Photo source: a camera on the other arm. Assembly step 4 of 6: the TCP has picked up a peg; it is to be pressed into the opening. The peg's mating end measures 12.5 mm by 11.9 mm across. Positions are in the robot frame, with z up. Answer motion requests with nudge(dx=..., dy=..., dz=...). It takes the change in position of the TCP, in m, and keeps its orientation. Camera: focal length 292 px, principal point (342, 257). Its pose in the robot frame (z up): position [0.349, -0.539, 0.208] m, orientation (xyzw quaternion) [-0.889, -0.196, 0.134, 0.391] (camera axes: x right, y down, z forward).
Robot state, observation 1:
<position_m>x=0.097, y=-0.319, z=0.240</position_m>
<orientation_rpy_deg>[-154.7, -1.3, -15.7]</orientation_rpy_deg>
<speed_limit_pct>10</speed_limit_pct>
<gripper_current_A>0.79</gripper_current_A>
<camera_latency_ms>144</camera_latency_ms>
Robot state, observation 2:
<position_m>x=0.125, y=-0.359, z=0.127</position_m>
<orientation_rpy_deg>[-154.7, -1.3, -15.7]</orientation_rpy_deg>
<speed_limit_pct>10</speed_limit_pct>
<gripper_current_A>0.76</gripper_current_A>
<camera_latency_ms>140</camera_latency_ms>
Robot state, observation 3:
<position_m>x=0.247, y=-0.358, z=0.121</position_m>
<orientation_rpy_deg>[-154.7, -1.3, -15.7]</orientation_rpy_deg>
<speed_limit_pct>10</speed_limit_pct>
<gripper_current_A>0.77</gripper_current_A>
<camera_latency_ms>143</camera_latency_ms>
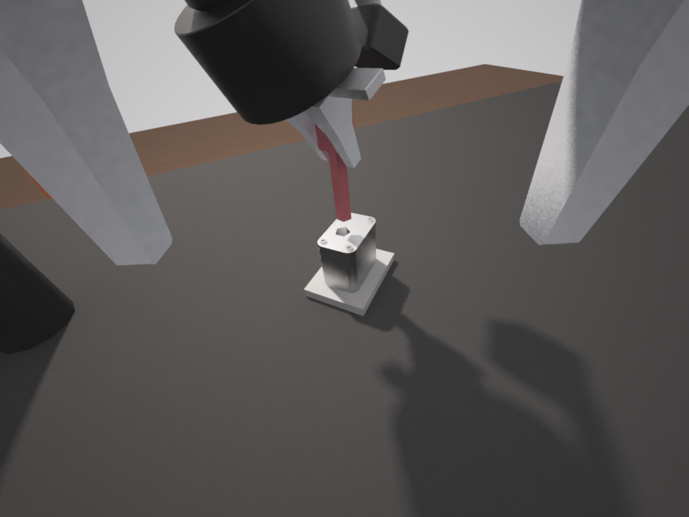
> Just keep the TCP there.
nudge(dx=0.000, dy=0.000, dz=0.000)
